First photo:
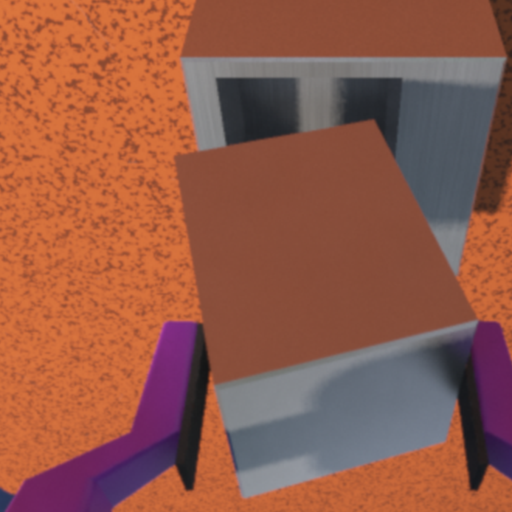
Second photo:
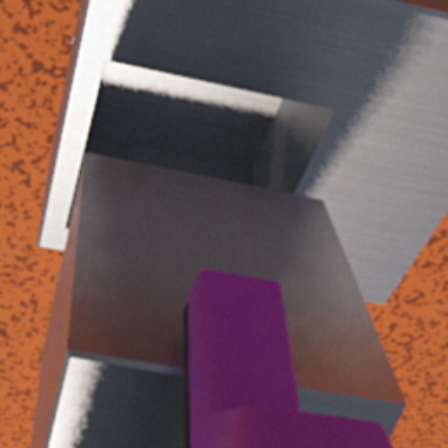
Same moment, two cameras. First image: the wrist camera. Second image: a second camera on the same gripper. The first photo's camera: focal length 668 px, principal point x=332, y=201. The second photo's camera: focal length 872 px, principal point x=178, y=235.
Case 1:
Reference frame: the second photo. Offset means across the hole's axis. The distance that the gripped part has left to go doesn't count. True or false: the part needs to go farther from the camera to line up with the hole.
False
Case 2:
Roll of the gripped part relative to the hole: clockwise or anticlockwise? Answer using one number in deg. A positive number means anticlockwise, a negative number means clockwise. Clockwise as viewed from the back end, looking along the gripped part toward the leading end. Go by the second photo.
0.0
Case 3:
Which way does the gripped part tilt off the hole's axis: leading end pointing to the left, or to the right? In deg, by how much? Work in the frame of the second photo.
left, 3.2°
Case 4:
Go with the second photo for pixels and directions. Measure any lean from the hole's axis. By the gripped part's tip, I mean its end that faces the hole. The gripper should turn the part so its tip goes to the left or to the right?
So the tip goes to the right.
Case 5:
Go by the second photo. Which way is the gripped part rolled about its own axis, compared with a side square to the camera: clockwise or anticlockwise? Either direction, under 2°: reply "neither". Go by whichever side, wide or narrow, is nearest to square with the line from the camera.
clockwise
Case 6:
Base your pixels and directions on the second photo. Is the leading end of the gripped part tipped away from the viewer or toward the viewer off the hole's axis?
away
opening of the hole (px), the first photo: x=311, y=147
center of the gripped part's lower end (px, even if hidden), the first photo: x=281, y=206
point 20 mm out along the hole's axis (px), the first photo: x=309, y=203
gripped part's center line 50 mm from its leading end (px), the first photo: x=340, y=391
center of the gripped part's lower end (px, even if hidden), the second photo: x=176, y=275
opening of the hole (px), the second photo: x=191, y=172
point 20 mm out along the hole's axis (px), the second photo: x=192, y=245
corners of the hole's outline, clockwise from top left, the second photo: x=103, y=60, x=335, y=109, x=261, y=262, x=64, y=228
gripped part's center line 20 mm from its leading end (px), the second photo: x=182, y=340
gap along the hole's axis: 22.3 mm
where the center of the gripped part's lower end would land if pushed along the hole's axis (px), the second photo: x=177, y=194
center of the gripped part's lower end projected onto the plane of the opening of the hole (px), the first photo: x=286, y=144
